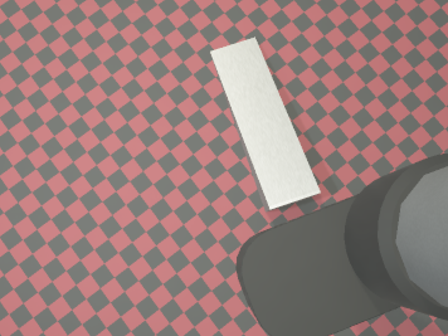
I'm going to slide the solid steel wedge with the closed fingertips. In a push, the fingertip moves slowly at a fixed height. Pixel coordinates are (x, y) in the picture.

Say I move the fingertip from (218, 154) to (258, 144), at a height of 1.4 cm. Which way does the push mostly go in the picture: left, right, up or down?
right

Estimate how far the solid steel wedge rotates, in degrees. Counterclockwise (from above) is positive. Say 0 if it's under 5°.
0
